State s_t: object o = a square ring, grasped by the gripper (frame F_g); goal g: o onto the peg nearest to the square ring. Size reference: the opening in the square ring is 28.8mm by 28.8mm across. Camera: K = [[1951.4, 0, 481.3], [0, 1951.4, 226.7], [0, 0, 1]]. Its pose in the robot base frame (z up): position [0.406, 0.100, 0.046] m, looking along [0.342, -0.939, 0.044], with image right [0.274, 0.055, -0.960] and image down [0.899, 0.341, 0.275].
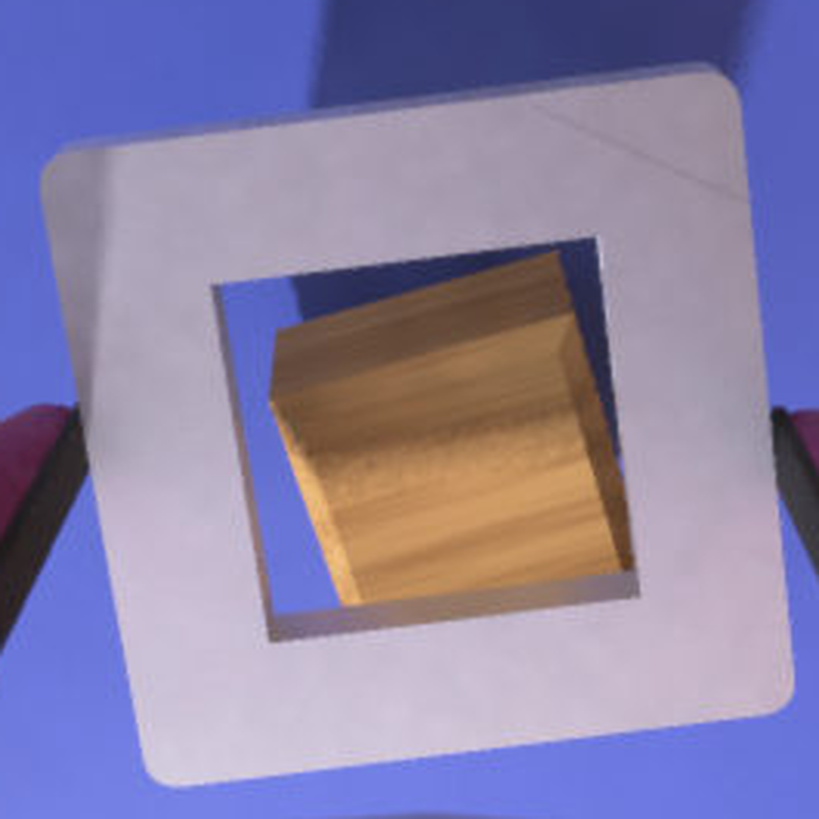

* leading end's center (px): (430, 422)
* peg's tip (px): (464, 503)
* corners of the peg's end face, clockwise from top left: (298, 425), (557, 352), (624, 578), (377, 647)
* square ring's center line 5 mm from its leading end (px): (430, 444)
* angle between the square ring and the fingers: 0°
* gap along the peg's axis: 3.8 mm
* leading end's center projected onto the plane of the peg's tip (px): (429, 401)
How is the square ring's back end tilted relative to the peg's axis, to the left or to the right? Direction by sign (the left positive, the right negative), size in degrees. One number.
1
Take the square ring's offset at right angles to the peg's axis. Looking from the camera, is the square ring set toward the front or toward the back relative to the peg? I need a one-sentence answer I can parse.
It is set toward the front.
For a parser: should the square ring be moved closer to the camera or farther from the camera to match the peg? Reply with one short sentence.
It should be moved farther from the camera.
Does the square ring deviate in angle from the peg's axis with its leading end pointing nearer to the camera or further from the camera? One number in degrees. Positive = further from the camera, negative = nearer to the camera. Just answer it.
6
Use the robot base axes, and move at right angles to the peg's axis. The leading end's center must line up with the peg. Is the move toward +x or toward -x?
+x
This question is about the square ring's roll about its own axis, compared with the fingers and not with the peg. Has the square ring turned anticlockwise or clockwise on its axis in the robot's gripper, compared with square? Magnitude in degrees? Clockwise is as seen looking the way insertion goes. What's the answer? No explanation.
anticlockwise, 8°
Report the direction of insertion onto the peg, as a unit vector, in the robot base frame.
[0.00, -1.00, 0.00]
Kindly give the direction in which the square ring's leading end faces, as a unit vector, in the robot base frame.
[0.11, -0.99, 0.00]
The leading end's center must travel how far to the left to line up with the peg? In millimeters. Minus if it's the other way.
-2.1
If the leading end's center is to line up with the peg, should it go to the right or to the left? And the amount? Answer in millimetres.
right, 2.1 mm
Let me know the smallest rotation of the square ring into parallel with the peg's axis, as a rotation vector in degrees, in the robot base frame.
[0, 0, -7]
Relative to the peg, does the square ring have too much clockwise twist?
Yes.
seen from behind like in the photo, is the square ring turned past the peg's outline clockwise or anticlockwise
clockwise
